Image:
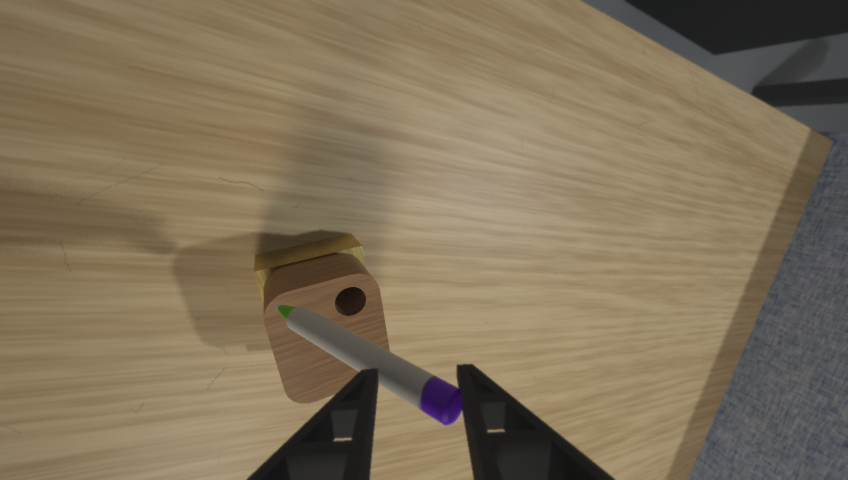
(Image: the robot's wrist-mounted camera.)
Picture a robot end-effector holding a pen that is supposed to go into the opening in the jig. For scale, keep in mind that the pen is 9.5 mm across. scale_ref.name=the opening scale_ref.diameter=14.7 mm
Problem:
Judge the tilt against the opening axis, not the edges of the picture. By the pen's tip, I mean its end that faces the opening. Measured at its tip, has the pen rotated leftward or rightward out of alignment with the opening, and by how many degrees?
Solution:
Leftward, 27°
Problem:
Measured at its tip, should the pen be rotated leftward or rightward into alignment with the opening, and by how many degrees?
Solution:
Rightward, 27°
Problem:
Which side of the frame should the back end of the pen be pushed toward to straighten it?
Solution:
Left
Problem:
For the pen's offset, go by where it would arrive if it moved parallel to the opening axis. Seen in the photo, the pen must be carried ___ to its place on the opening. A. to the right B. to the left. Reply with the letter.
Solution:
A
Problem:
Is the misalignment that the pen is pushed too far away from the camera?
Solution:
No
